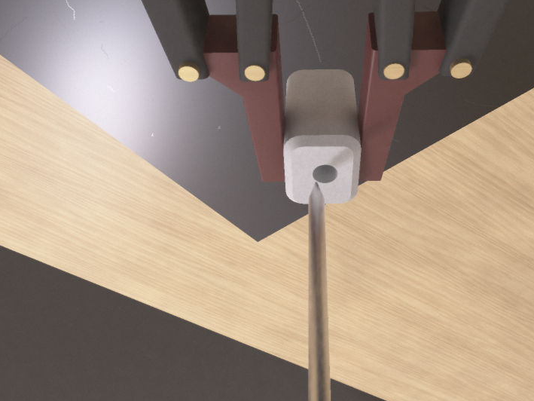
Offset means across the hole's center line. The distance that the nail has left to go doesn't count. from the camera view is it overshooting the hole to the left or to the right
to the left
